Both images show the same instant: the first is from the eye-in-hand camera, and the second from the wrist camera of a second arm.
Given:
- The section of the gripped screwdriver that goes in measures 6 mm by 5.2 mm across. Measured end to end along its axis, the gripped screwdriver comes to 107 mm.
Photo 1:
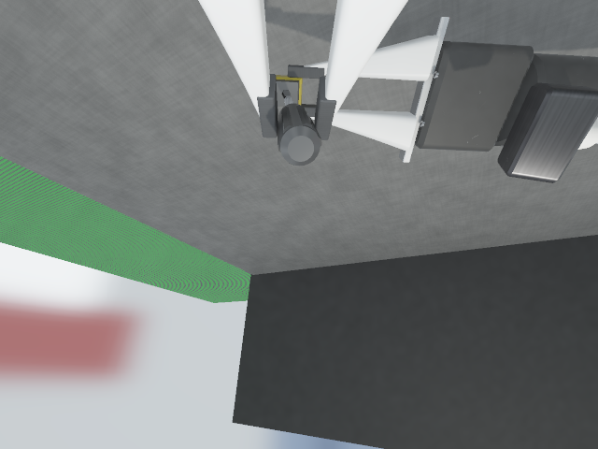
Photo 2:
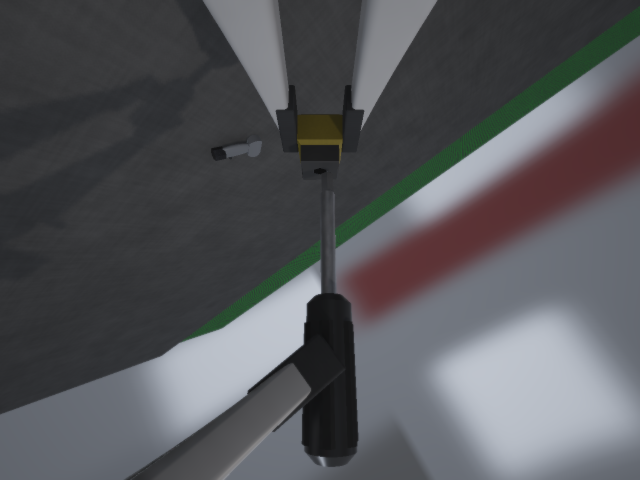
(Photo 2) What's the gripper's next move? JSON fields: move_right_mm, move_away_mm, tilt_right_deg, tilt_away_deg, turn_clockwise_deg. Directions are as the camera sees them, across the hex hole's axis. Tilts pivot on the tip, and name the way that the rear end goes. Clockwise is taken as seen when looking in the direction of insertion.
{"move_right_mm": -3.2, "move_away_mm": 2.0, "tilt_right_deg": 0, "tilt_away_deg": 9, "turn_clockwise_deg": 1}
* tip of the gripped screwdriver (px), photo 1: (288, 99)
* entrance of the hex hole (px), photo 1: (286, 94)
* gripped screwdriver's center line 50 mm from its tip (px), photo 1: (292, 116)
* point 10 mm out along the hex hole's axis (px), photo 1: (284, 96)
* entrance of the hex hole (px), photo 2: (320, 171)
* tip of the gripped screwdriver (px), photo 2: (327, 174)
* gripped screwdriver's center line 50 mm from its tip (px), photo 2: (328, 283)
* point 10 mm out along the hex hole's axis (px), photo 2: (320, 191)
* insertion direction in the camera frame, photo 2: [0.00, -0.97, 0.25]
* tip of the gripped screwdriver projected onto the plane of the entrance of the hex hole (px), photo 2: (327, 169)
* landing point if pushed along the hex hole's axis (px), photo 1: (288, 99)
